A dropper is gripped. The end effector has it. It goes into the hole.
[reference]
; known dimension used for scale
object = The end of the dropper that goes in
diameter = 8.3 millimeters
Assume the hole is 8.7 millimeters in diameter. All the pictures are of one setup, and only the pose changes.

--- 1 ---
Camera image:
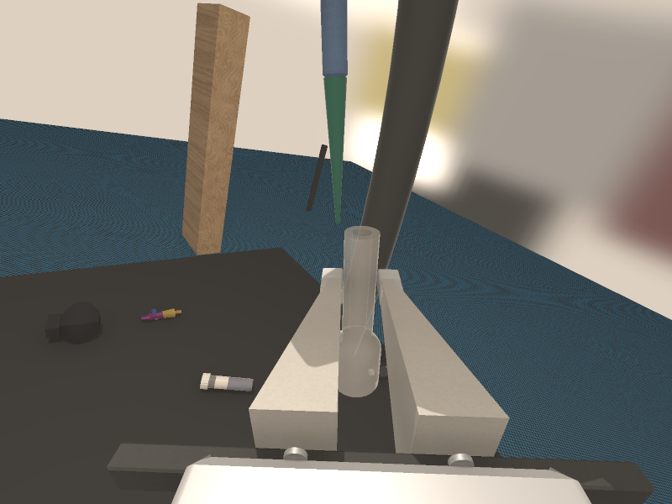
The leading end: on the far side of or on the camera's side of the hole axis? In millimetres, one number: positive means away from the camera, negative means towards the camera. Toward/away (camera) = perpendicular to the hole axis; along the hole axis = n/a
-4.8
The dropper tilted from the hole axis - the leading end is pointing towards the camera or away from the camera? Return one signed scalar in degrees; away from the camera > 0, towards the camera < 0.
-3.4
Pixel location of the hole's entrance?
[362, 232]

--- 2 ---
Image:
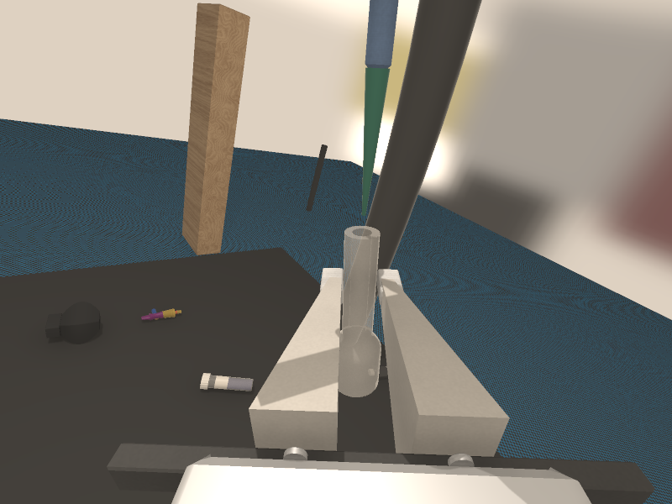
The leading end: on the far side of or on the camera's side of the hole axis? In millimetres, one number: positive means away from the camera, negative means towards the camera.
-2.1
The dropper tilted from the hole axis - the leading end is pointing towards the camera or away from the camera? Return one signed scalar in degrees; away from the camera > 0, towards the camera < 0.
4.0
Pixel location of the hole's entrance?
[362, 232]

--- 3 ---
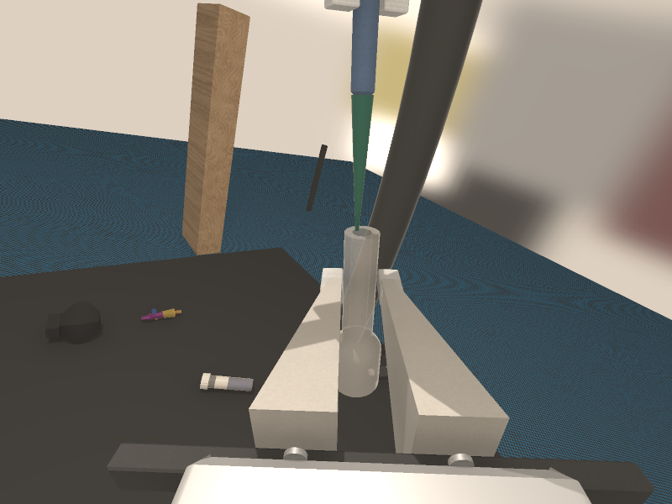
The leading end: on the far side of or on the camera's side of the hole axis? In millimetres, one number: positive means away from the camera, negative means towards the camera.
0.9
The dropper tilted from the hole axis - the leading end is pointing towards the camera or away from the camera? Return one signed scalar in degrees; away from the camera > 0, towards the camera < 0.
0.0
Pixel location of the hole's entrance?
[362, 232]

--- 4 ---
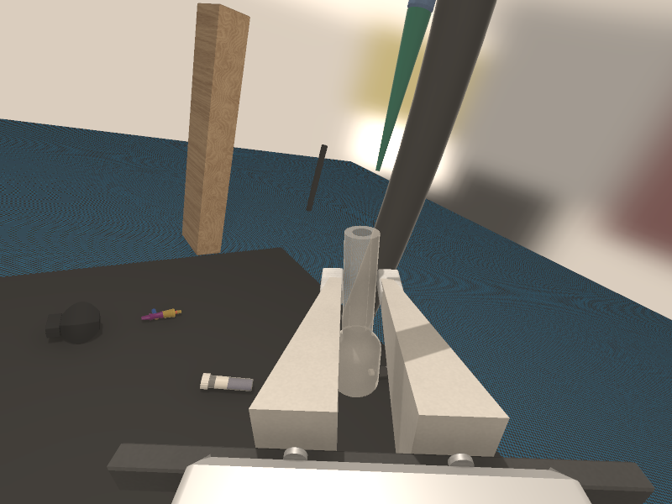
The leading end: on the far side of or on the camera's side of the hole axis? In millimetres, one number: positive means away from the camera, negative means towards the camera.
-1.4
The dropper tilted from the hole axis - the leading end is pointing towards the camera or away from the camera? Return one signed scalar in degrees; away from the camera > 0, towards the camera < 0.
-7.0
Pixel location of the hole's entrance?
[362, 232]
